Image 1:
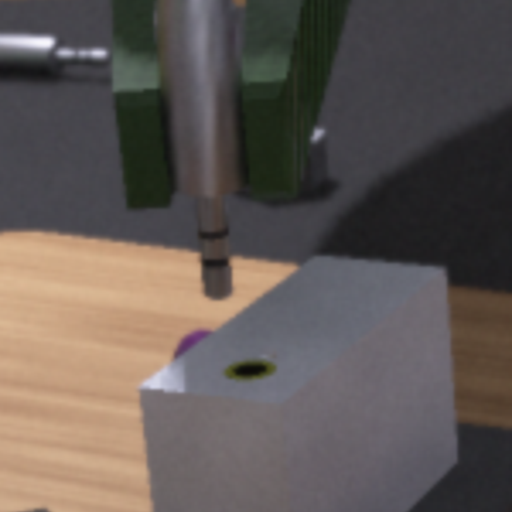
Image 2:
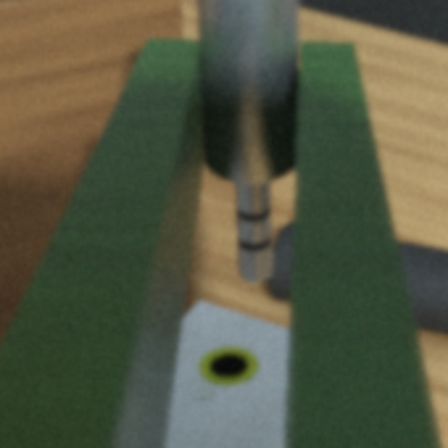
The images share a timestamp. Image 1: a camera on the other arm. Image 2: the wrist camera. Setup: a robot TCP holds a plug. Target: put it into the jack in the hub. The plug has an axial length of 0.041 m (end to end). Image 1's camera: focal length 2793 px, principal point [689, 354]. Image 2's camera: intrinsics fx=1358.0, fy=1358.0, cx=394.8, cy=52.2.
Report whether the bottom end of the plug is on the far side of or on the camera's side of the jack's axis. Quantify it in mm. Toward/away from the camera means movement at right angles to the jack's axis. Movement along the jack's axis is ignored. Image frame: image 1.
camera's side, 1.5 mm
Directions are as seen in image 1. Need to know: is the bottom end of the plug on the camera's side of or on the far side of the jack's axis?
camera's side
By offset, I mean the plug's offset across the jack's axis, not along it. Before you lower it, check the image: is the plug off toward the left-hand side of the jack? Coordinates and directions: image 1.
Yes
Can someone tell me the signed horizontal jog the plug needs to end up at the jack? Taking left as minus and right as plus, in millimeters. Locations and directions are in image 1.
+2.9 mm
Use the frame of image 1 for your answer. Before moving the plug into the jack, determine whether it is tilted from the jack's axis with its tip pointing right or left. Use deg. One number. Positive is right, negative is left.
-0.8
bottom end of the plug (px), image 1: [218, 296]
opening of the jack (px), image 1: [250, 370]
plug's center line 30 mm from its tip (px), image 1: [198, 49]
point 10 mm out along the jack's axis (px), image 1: [242, 292]
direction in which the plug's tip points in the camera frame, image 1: [0.01, 0.93, 0.37]
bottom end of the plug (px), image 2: [255, 275]
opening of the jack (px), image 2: [228, 366]
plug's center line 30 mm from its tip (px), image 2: [248, 9]
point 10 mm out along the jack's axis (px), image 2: [227, 287]
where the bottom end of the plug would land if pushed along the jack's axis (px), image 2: [256, 355]
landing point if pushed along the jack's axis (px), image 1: [226, 377]
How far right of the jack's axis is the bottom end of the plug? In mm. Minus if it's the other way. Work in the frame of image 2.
2.9
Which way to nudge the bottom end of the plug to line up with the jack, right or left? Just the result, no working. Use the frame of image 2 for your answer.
left
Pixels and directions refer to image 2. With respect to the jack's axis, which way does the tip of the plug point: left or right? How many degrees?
right, 0.8°
